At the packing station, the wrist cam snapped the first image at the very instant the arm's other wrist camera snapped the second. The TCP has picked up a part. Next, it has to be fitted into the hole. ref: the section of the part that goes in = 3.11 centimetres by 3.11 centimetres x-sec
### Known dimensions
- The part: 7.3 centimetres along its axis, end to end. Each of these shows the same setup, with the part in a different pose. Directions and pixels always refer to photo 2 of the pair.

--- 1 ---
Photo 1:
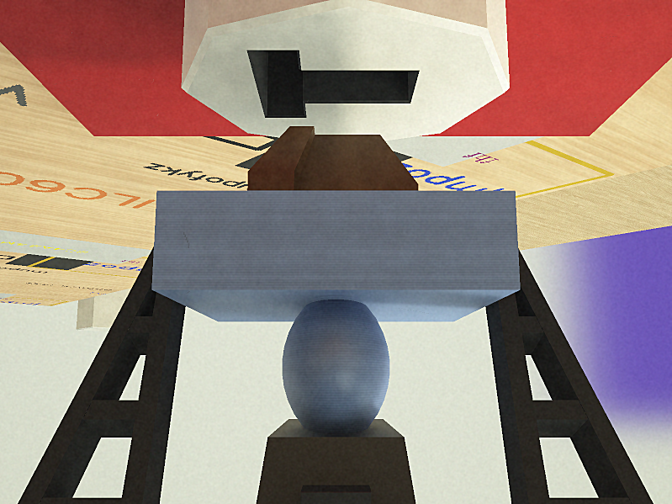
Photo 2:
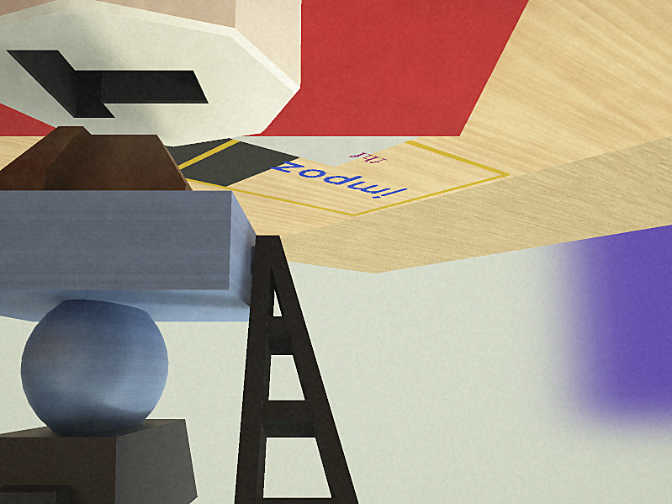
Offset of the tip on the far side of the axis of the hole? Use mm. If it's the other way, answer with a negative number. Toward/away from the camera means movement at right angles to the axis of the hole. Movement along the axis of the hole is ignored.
0.0
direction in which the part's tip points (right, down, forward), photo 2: [0.00, -0.98, 0.18]

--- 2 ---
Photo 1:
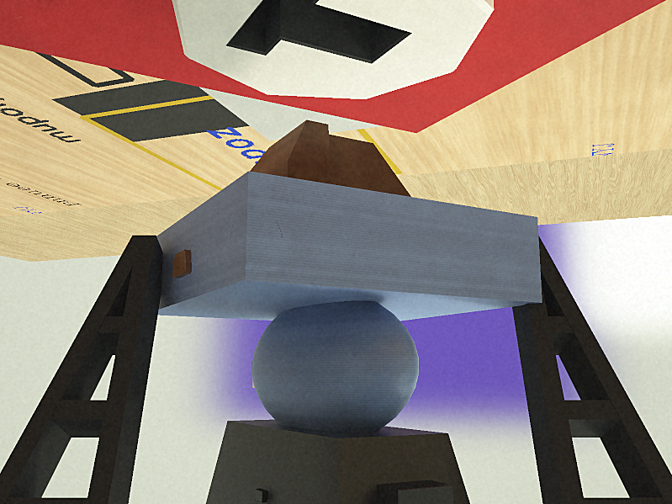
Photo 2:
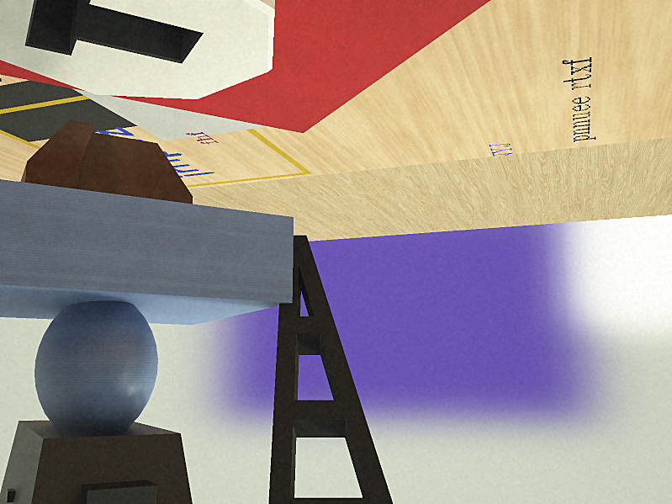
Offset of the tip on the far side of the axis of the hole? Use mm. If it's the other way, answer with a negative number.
0.0
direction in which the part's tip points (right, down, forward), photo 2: [0.00, -0.98, 0.18]

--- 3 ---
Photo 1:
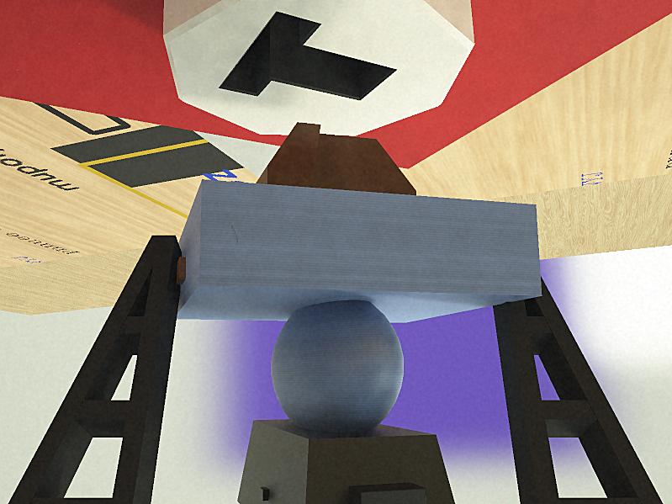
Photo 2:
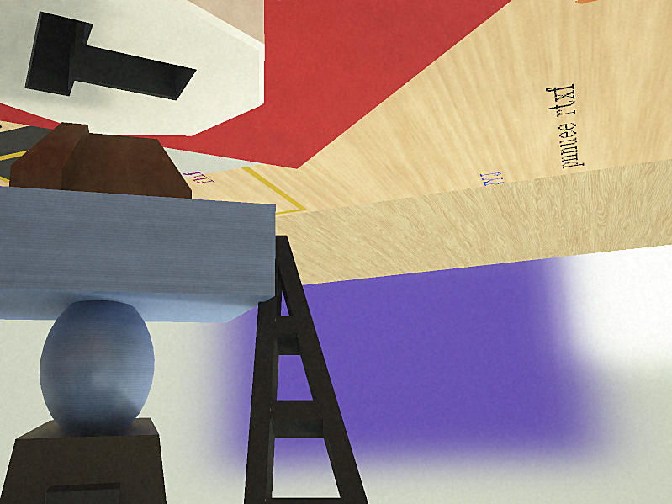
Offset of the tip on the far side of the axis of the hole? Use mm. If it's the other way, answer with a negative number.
-6.0
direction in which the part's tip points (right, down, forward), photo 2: [-0.01, -0.98, 0.18]
